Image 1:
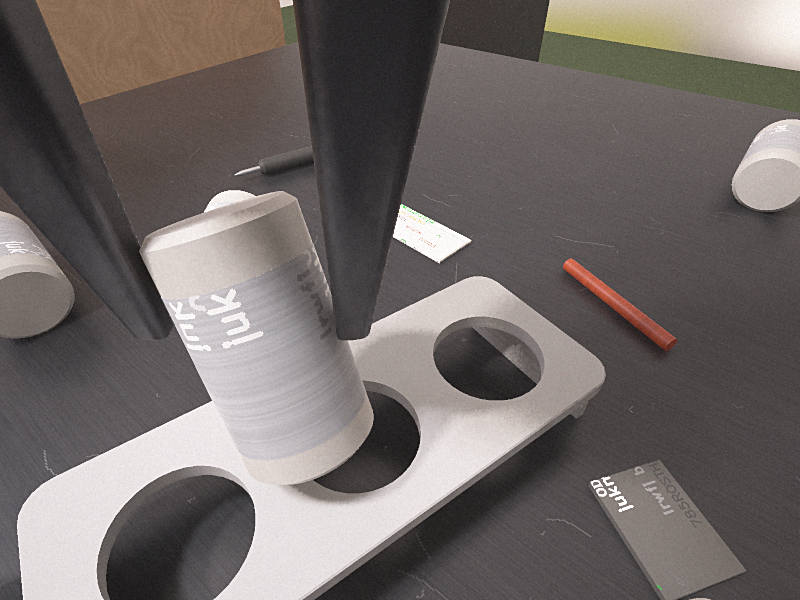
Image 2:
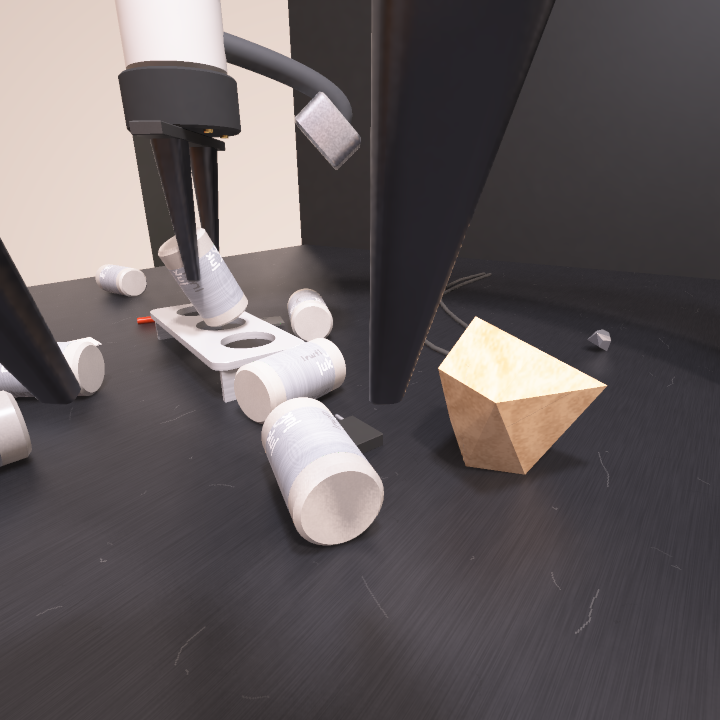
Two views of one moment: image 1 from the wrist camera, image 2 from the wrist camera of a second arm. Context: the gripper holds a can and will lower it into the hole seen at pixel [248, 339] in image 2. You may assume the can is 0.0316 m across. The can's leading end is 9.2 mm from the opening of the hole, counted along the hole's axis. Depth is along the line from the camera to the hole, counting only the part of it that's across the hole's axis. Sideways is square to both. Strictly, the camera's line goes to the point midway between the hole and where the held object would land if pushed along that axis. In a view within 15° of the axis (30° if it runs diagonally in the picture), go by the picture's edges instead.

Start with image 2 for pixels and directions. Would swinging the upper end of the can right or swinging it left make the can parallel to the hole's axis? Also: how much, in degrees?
Right, 24°
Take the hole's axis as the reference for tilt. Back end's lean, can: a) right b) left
b
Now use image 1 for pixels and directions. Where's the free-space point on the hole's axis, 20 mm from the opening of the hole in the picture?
[147, 494]
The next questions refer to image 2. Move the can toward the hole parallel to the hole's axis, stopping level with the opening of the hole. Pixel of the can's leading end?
[229, 327]
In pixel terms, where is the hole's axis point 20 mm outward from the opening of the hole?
[245, 308]
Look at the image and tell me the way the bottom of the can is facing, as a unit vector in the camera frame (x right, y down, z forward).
[0.36, 0.74, 0.58]
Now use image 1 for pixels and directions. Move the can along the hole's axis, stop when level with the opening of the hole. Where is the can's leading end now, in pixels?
[317, 460]
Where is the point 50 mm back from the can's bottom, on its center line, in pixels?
[230, 245]
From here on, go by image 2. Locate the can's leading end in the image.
[228, 313]
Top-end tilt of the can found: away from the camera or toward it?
The top end is tilted 11° toward the camera.
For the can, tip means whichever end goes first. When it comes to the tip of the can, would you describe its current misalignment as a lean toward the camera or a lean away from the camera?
Away
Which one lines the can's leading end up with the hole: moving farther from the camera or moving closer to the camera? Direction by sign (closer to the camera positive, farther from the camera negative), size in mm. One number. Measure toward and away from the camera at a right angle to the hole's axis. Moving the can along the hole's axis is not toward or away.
32
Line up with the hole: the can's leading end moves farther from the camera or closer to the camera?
Closer
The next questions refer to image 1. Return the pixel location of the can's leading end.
[312, 441]
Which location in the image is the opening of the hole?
[179, 535]
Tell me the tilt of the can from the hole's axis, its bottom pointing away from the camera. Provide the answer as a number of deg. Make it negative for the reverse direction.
-26
